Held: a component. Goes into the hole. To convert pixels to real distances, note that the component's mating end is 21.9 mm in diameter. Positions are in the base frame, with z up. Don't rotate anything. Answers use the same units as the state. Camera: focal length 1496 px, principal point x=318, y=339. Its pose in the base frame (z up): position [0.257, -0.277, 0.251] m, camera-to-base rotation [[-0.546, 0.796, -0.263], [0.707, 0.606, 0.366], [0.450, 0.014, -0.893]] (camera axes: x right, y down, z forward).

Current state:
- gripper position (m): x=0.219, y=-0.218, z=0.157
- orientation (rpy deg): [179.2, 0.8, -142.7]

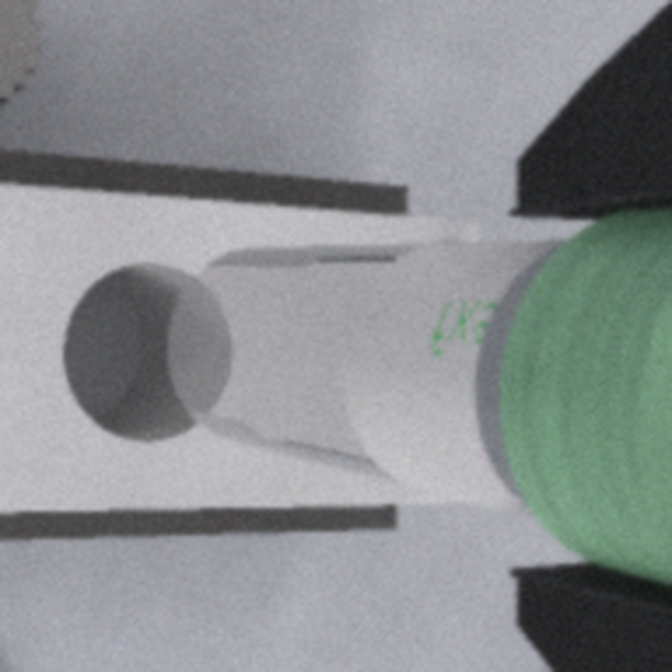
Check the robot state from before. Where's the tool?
x=0.219, y=-0.218, z=0.157
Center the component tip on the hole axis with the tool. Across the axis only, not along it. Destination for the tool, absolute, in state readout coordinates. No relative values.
x=0.221, y=-0.218, z=0.157
